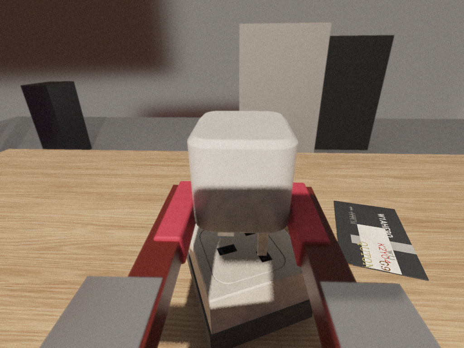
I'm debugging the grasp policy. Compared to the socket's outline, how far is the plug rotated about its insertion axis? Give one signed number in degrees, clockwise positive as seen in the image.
22°
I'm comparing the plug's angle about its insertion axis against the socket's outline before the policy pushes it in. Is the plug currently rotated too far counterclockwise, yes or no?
No.
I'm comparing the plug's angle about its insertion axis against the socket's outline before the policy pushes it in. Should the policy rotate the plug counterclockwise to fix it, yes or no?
Yes.
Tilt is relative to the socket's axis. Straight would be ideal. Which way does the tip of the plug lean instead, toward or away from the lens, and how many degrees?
Away from the lens, 2°
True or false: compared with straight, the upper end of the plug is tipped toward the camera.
True
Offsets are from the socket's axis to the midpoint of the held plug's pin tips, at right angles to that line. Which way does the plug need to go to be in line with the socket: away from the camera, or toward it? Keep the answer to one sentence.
It needs to go away from the camera.
